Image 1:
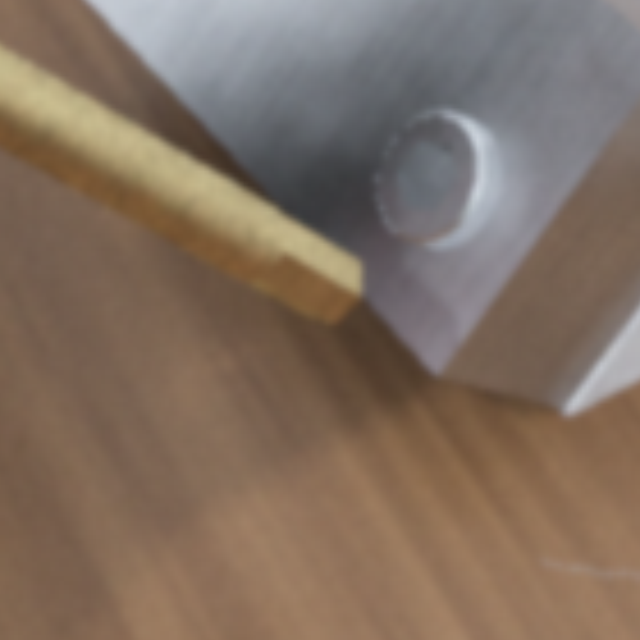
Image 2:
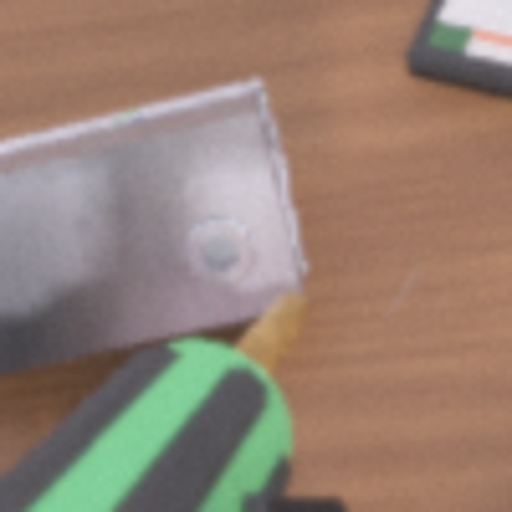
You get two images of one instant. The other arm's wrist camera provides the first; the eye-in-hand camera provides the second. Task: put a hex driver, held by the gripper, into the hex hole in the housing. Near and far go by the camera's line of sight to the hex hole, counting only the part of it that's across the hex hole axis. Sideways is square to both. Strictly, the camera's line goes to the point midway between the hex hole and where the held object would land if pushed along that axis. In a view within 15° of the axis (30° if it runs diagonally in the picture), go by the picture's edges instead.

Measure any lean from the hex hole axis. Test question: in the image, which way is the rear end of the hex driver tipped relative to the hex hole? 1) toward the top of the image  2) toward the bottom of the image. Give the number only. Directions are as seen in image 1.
1
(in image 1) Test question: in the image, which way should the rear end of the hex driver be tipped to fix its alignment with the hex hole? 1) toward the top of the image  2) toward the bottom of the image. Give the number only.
2
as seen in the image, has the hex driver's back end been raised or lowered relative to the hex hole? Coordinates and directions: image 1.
it's been raised.
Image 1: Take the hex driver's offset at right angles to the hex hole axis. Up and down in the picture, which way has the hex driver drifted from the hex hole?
Down
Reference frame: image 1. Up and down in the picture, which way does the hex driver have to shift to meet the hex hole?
Up
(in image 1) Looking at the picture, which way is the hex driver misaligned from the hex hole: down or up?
Down
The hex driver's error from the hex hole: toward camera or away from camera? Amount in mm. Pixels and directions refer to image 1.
Toward camera, 6.7 mm.
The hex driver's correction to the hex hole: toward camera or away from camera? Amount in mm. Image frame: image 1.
Away from camera, 6.7 mm.
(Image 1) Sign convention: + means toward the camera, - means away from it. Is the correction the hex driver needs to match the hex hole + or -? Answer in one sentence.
The correction is -.
